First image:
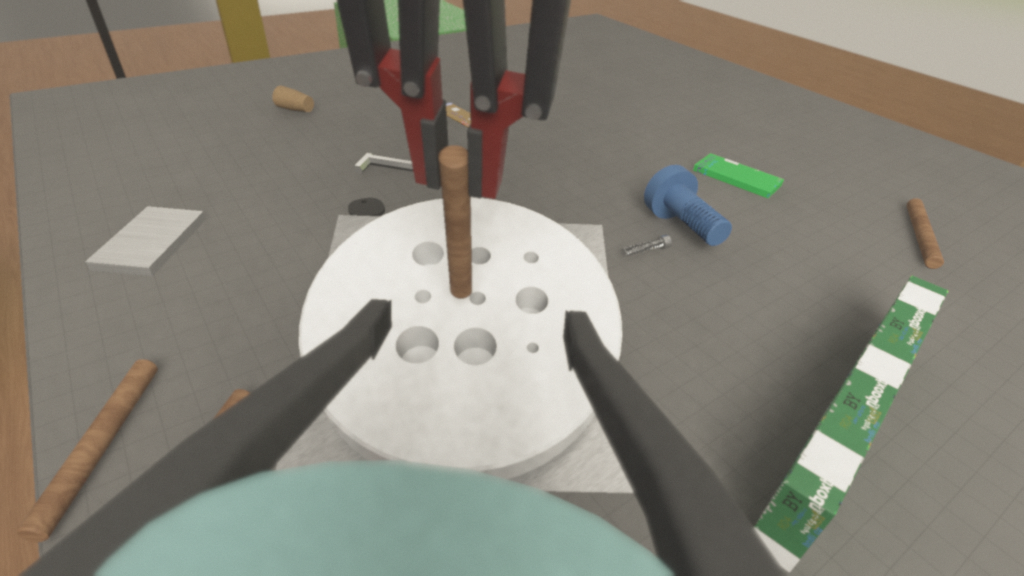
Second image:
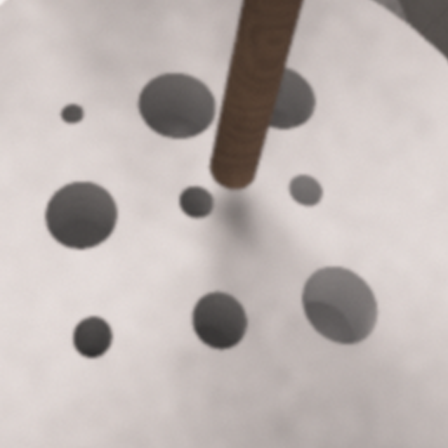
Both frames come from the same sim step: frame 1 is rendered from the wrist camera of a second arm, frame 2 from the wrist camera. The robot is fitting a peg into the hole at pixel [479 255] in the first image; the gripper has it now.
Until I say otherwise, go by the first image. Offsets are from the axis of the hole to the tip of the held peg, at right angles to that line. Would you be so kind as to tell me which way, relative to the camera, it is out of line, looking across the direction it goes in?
Toward the camera
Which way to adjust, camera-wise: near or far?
Far.
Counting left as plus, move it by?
-9 mm
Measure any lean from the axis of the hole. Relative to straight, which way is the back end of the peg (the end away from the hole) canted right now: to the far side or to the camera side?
Camera side
